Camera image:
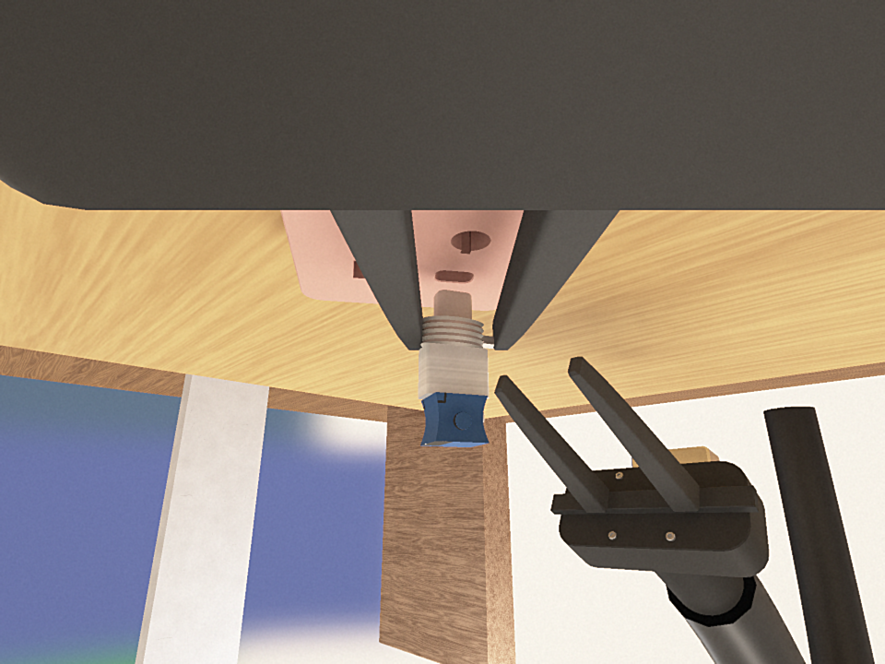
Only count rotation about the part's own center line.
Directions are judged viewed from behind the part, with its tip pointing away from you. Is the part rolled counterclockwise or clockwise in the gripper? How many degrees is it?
clockwise, 20°
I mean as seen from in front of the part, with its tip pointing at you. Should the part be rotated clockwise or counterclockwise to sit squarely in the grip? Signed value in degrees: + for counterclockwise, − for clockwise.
-20
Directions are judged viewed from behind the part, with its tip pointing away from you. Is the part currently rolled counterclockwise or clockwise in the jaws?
clockwise
